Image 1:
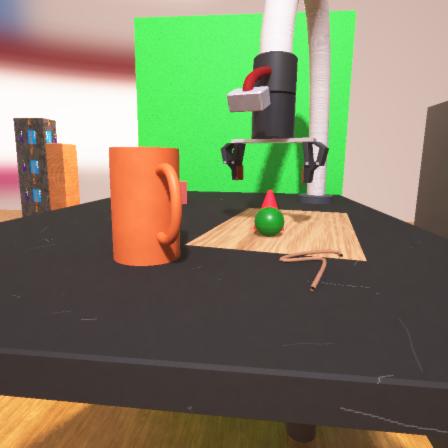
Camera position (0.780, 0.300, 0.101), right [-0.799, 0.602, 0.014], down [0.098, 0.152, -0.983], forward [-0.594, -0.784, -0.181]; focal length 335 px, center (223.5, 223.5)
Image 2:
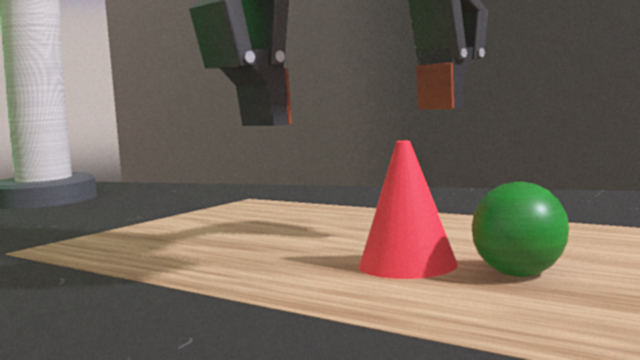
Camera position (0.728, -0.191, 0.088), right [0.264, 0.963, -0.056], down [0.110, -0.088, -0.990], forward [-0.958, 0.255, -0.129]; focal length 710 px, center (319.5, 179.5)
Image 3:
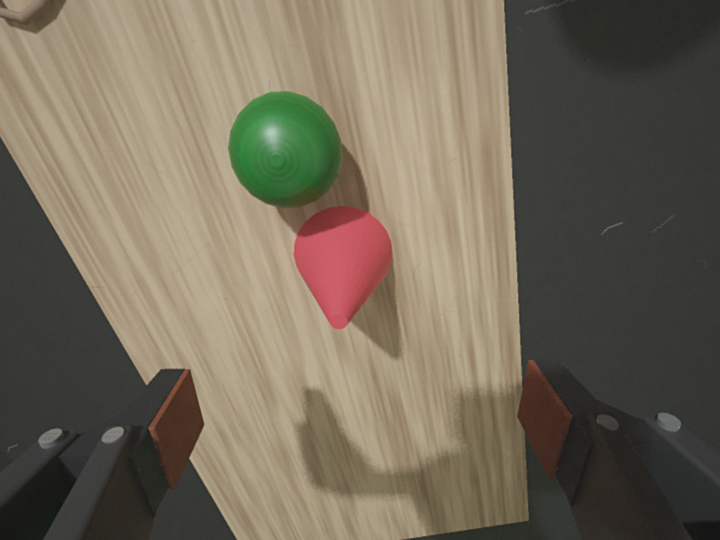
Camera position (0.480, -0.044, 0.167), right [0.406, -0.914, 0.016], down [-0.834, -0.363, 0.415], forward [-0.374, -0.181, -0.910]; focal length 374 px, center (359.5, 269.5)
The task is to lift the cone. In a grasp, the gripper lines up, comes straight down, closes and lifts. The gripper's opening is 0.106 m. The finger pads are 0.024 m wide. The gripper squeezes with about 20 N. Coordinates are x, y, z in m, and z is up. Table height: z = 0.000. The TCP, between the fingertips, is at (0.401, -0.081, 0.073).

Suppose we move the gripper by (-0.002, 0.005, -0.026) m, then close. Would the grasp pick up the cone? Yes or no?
No

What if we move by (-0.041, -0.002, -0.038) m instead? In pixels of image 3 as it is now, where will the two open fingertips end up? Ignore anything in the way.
(212, 402) and (443, 396)

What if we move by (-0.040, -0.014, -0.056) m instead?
(247, 381) and (455, 376)
